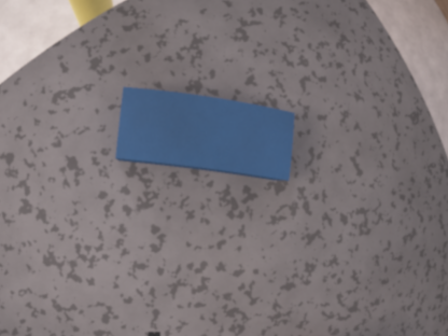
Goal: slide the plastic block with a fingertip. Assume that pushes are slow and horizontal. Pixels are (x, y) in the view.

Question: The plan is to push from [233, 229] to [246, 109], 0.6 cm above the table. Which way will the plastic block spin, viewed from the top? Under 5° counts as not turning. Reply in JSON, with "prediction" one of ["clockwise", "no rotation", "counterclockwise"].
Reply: {"prediction": "counterclockwise"}
